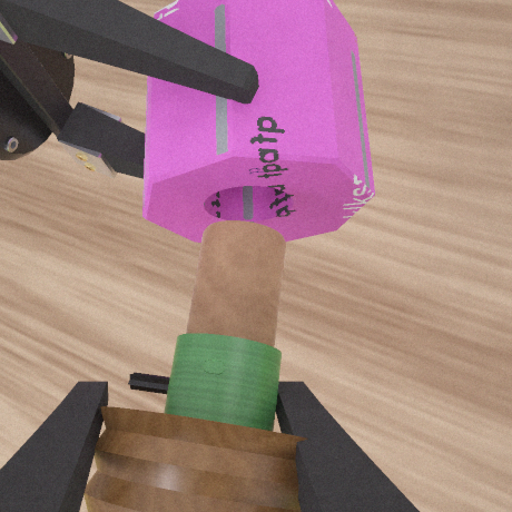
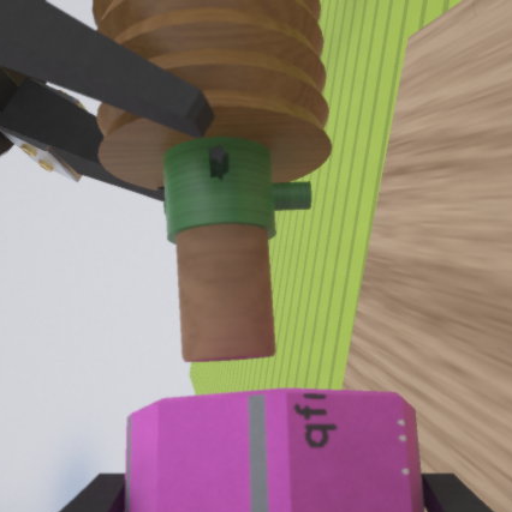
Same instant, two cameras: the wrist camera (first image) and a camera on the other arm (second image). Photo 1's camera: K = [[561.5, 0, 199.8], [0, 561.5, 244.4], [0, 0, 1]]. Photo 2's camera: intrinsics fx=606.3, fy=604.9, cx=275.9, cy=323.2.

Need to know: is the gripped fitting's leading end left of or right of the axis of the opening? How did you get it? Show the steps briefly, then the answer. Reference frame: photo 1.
Tip at [244, 236], opening at [248, 205]
Gap along the axis ≈ 10.1 mm
Pushed straight in, it lands at [243, 195]
Its miss has a component of 4.5 px left
Scale that way ≈ 4.25 px/mm
Offset = 4.5 / 4.25 = 1.1 mm
So: Left

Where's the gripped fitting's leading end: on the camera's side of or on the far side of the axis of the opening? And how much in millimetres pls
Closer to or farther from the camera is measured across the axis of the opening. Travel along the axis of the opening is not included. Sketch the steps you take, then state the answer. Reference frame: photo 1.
Photo 1: tip at [244, 236], opening at [248, 205]
Photo 2: tip at [229, 358], opening at [258, 408]
Let g be the gap along the axis, d the offset away from photo 1's camera, and s the offset to the right in photo 1
s ≈ -1.1 mm
In photo 1 it looks 7.0 mm out along the axis: 0.92 g + 0.4 d = 7.0
In photo 2 it looks -5.6 mm across the axis (right is positive): 1.0 d + 0.1 s = -5.6
Solving: g = 10.0 mm, d = -5.5 mm
So: 5.5 mm to the camera's side

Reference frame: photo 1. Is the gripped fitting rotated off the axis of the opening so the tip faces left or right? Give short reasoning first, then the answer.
Tip at [244, 236]
50 mm back along its center line: [211, 472]
If it were straight, that would be at [251, 475]
The difference has a component of 40.7 px left
At about 5.11 px/mm, that's 40.7 / 5.11 = 8.0 mm
Its back end leans asin(8.0 / 50) = 9° that way, so its tip points right
So: Right

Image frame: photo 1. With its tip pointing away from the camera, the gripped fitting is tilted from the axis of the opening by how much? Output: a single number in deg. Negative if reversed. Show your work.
If it were straight, the gripped fitting would be seen about 70° from end-on
It's seen about 69° from end-on
Its back end leans 70 - 69 = 1° towards the camera, so its tip points away from the camera
So: 1
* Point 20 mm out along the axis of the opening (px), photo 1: [250, 285]
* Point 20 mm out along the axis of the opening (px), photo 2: [256, 311]
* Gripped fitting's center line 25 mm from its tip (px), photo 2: [222, 236]
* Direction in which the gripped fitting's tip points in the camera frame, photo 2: [0.07, 0.99, -0.10]
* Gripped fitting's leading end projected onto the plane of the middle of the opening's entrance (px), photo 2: [230, 409]

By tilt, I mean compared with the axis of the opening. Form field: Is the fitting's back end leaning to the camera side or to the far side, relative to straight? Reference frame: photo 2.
The back end leans 9° to the camera side.

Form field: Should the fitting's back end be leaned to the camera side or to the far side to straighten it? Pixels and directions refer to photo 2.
The back end should be leaned 9° to the far side.
